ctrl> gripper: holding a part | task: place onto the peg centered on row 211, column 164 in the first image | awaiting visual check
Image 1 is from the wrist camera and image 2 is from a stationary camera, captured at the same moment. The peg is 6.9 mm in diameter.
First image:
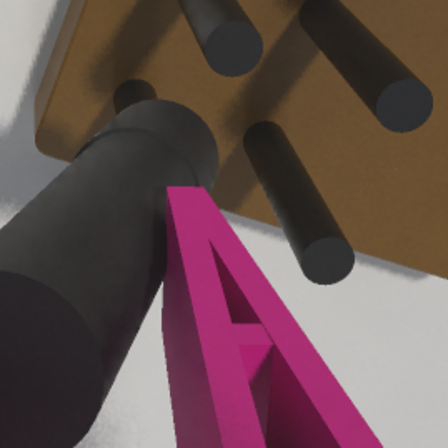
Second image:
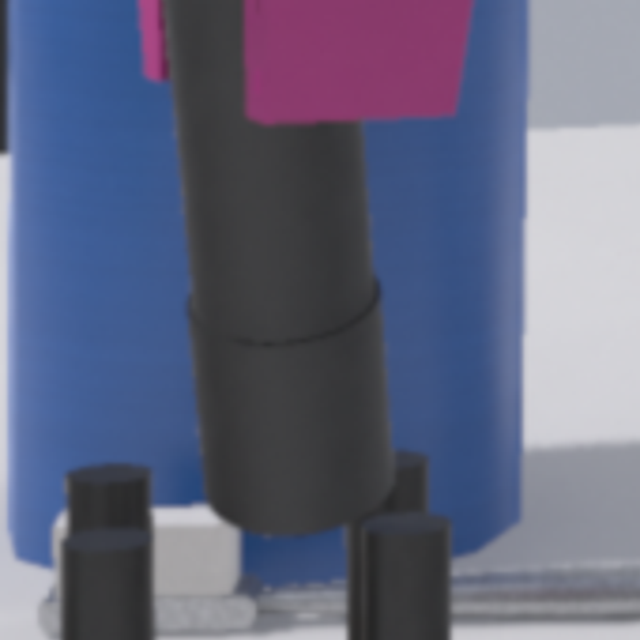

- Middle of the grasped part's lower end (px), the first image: (159, 157)
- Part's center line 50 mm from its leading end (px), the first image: (42, 316)
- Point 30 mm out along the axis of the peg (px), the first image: (202, 353)
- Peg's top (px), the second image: (406, 523)
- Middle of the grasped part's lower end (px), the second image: (300, 487)
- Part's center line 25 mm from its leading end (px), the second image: (275, 195)
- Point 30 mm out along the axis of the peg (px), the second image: (405, 138)
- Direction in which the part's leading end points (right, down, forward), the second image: [-0.03, 0.91, 0.42]
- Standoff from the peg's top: 4.3 mm
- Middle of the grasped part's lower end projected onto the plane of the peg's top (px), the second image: (300, 543)
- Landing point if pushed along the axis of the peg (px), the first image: (155, 143)

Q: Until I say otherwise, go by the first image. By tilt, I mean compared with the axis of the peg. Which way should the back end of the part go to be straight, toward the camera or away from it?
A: Away from the camera, by 15°.

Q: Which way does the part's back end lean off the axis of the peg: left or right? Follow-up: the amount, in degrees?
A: Left, 13°

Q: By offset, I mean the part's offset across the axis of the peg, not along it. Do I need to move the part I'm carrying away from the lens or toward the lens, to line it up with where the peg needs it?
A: I need to move it away from the lens.

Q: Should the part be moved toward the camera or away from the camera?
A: away from the camera
